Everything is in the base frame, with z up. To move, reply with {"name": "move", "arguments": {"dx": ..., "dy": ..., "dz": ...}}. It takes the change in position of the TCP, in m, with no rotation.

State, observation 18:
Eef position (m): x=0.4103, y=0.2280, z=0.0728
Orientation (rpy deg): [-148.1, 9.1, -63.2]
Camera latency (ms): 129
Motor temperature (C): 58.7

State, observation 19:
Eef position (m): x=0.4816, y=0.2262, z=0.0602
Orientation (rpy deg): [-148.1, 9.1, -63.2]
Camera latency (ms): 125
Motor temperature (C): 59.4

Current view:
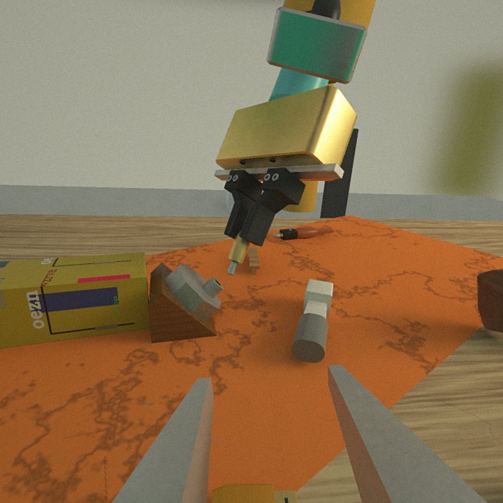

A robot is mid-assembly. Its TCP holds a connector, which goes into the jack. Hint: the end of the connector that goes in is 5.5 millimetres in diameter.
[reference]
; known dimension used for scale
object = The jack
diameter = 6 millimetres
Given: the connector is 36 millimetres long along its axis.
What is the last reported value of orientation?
[-148.1, 9.1, -63.2]

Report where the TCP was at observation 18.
x=0.4103, y=0.2280, z=0.0728
